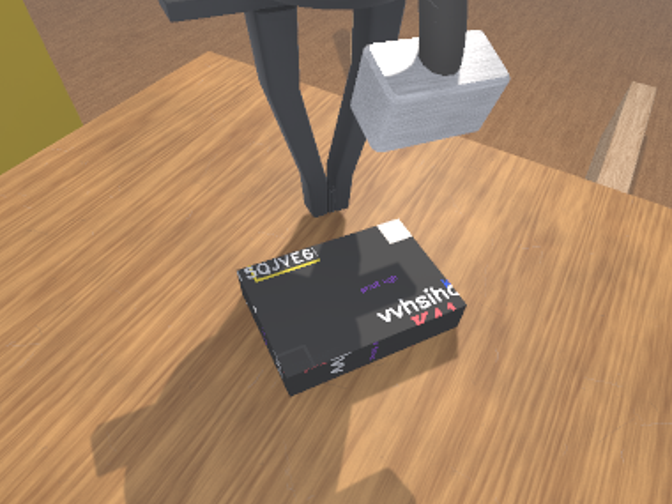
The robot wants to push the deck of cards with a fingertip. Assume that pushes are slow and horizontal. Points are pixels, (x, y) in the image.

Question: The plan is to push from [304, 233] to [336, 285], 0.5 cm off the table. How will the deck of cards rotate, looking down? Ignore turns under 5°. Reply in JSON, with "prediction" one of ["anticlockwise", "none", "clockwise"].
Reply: {"prediction": "none"}

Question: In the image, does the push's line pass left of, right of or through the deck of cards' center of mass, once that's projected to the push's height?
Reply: Through it

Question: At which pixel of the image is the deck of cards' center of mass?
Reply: [349, 299]

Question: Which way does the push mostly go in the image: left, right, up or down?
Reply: down
